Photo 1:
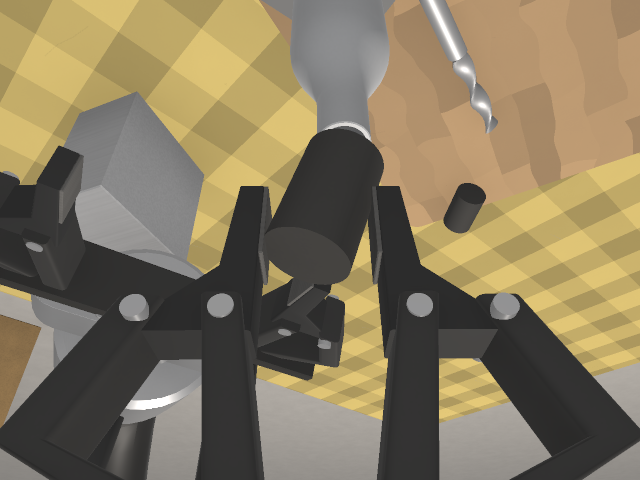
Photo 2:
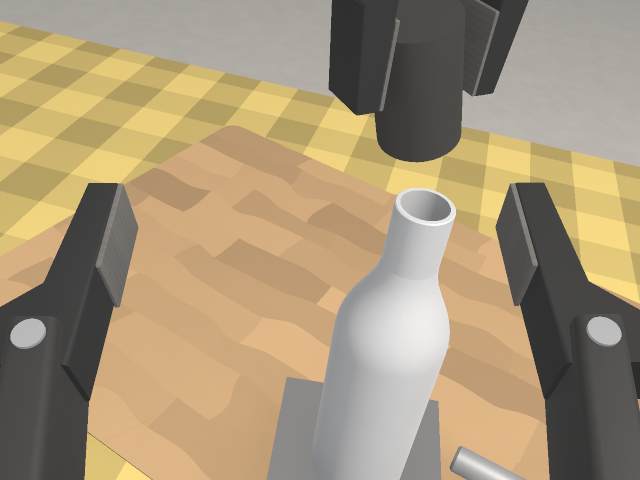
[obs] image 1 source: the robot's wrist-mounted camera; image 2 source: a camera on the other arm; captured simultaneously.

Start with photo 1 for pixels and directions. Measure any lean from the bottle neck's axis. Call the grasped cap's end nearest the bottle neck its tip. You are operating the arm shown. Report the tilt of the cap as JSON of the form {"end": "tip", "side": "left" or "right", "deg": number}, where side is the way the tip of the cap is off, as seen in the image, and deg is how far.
{"end": "tip", "side": "right", "deg": 18}

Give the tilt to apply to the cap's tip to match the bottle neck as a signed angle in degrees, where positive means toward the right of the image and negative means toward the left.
-18°

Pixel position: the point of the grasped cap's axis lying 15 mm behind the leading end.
[327, 204]

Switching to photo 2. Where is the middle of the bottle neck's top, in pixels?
[425, 205]

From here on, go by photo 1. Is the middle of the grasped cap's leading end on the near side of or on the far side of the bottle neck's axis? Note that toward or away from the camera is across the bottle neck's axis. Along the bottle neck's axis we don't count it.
near side

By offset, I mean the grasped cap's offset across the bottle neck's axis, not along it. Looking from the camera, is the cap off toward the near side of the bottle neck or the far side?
Near side

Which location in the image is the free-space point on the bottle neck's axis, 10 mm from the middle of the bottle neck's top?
[345, 169]

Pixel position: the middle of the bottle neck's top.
[344, 143]

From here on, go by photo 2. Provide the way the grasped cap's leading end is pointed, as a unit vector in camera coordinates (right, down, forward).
[0.14, 0.63, 0.76]

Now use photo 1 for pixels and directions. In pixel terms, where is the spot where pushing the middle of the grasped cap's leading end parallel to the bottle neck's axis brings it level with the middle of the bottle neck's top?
[343, 120]

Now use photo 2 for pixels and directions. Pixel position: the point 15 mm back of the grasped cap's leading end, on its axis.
[416, 79]

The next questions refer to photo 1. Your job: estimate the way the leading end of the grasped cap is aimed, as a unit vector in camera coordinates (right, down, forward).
[0.29, -0.76, 0.58]

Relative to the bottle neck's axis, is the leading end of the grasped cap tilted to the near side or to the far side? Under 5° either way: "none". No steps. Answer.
none

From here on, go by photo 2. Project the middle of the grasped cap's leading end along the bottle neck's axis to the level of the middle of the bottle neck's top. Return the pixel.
[405, 187]

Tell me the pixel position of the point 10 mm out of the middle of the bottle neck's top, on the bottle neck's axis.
[435, 170]

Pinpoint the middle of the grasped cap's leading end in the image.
[418, 134]

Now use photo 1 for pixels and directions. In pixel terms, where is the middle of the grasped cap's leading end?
[345, 159]

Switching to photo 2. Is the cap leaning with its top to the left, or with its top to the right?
Top to the left

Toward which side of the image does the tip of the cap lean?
Right

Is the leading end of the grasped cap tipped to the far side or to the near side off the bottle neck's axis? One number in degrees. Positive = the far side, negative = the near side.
+13

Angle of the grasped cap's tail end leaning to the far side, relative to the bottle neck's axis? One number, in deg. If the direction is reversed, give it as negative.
-13
